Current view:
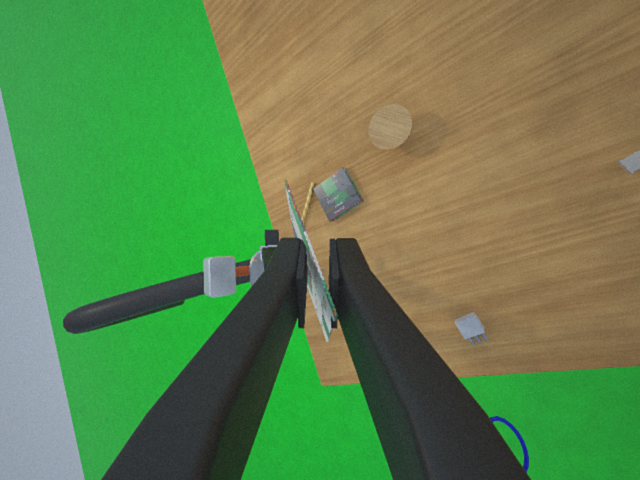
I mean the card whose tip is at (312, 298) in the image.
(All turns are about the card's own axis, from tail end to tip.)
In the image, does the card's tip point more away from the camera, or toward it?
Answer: Away

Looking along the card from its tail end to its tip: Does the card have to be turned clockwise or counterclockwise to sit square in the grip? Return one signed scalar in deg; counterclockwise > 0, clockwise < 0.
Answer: -19.8
